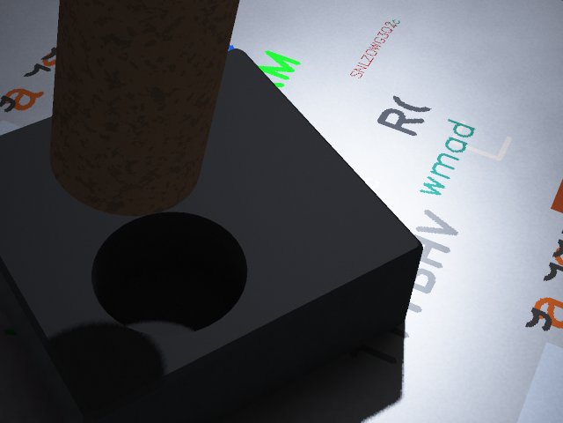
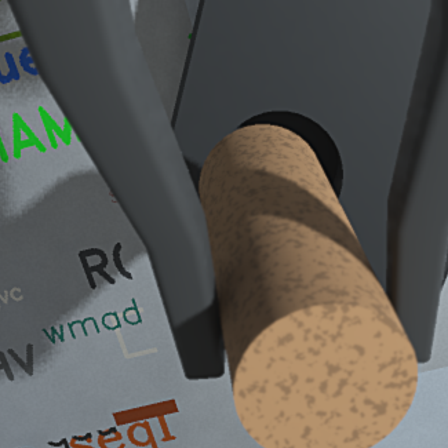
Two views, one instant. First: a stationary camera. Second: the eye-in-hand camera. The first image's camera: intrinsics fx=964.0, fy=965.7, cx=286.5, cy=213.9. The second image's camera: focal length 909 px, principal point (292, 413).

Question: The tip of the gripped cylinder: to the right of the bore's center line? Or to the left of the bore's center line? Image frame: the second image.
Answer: Left
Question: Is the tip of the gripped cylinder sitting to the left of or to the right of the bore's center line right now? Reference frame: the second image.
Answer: Left
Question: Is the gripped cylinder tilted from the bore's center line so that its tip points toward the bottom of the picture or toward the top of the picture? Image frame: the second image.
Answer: Up
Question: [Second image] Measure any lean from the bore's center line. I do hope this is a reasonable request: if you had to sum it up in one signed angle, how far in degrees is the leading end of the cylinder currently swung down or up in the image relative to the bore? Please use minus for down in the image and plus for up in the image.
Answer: +7°
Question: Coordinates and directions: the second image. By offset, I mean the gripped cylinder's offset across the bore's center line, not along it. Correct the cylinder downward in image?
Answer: Yes
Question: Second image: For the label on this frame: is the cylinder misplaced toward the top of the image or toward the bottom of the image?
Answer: Top
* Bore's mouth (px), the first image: (170, 270)
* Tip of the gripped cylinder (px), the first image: (126, 159)
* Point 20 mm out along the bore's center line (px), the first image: (166, 207)
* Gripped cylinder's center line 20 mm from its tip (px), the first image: (138, 77)
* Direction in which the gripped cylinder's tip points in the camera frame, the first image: [-0.22, 0.66, 0.72]
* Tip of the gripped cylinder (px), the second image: (261, 186)
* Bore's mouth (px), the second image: (279, 176)
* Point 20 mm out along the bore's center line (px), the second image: (280, 196)
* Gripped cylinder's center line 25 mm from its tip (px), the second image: (275, 231)
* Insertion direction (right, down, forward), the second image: [-0.02, -0.46, 0.89]
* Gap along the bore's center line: 32.8 mm
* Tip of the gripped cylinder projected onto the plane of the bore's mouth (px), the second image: (263, 155)
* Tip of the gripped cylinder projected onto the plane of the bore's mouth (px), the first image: (137, 268)
